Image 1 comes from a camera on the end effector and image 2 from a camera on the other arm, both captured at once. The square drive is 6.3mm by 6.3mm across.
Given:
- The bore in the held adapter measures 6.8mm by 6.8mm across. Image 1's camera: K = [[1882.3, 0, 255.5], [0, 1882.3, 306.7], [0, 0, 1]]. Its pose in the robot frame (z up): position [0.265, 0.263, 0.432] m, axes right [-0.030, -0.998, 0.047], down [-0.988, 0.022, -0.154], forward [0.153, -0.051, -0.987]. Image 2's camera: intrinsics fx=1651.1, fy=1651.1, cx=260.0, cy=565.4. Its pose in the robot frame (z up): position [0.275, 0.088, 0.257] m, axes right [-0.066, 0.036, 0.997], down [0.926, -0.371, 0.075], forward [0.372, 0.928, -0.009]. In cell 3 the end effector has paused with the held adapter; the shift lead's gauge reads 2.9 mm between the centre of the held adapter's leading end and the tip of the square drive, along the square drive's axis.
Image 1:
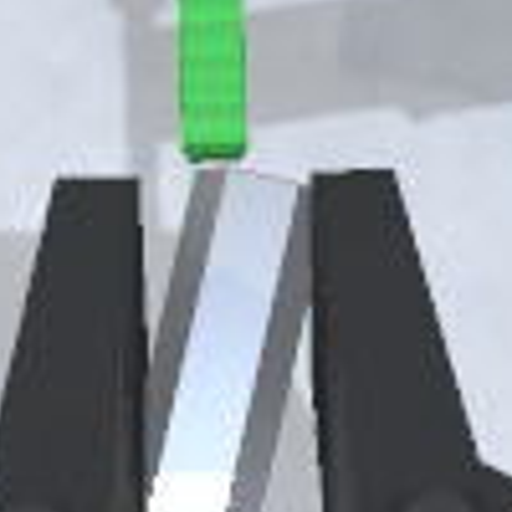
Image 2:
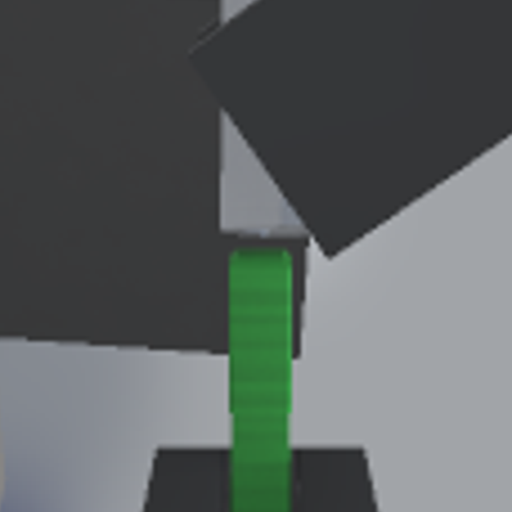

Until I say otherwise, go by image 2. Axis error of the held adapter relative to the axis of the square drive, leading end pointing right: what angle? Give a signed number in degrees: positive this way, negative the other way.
-0.7
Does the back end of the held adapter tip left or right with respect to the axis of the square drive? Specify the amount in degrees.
0.7° right
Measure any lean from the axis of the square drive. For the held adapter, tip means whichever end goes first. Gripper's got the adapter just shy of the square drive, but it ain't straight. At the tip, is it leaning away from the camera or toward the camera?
Toward
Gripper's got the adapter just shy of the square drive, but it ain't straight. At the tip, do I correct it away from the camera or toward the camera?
Away
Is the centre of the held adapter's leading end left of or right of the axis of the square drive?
right
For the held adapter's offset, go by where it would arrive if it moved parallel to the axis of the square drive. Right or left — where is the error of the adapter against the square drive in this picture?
Right
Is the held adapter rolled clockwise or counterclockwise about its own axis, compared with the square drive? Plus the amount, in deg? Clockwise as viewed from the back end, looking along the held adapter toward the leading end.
29.7° clockwise
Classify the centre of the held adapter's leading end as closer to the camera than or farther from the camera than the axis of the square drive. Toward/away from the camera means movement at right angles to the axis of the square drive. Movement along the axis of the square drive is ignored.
closer
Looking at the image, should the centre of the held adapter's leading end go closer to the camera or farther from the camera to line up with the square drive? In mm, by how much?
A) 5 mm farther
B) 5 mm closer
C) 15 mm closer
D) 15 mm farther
A
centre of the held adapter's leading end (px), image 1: [263, 184]
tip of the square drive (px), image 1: [214, 158]
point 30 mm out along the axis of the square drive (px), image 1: [222, 467]
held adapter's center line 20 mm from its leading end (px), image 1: [217, 386]
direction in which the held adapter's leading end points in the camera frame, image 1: [0.22, -0.97, 0.10]
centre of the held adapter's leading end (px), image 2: [280, 232]
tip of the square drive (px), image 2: [260, 252]
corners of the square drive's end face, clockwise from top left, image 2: [235, 247], [285, 247], [286, 257], [234, 257]
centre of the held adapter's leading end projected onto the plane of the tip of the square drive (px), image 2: [279, 261]
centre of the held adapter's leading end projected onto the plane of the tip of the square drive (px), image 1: [262, 153]
